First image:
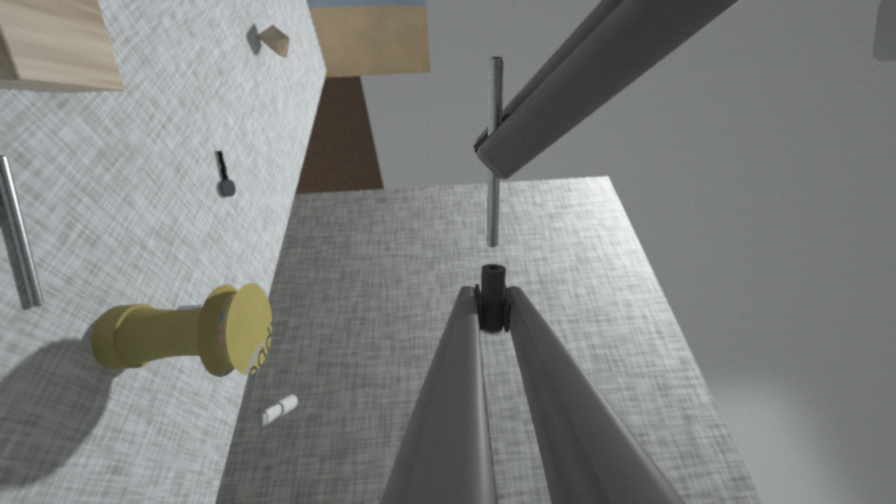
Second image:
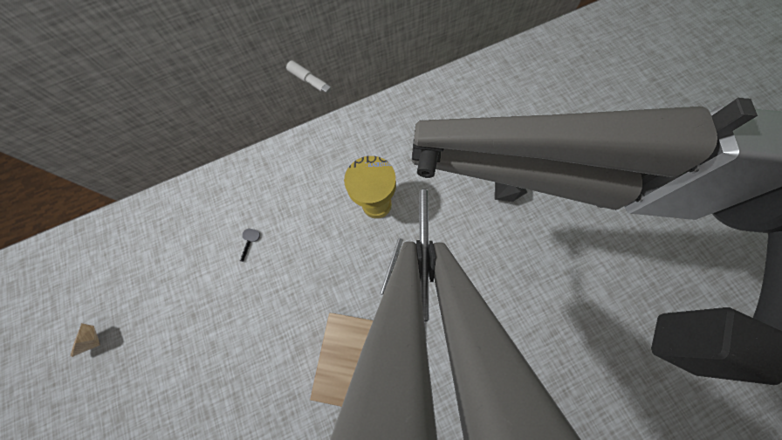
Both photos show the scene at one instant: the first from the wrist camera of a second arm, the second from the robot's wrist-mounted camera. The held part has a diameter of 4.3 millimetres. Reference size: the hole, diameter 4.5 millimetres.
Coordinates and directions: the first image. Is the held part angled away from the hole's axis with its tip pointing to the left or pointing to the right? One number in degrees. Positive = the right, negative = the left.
+1

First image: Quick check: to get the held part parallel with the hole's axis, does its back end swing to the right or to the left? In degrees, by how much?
1° right

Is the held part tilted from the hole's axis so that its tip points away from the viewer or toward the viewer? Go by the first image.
away

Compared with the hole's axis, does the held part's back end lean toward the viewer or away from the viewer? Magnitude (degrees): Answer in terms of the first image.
10° toward

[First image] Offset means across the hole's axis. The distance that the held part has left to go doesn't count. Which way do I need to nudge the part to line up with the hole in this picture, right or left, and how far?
Right, 0.7 mm

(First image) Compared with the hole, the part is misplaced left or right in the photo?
Left

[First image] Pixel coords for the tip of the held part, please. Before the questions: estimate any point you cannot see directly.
(492, 245)

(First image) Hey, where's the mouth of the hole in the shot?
(493, 268)

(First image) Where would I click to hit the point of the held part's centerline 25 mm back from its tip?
(493, 178)

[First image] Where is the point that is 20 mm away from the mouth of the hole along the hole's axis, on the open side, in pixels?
(495, 215)

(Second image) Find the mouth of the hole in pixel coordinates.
(425, 173)

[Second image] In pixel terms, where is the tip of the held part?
(423, 189)

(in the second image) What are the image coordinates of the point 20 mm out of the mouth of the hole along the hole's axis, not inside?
(418, 209)

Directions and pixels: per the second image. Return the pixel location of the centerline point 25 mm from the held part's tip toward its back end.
(423, 239)

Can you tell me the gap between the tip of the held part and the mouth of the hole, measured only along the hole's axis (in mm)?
8.8

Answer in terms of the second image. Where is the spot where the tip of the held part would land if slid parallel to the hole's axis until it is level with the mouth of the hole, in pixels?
(426, 174)

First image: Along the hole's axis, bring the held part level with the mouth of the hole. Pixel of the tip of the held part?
(491, 268)

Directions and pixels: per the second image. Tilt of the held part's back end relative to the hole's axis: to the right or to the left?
right

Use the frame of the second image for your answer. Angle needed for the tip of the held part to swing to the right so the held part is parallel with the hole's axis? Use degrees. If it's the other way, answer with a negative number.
+10

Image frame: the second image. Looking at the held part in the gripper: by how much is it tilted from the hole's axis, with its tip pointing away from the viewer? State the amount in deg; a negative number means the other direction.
-2

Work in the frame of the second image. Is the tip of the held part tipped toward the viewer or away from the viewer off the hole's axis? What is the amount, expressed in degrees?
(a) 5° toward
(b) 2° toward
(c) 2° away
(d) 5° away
b

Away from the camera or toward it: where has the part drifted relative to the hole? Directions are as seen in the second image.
Away from it

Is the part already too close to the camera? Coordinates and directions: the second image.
No
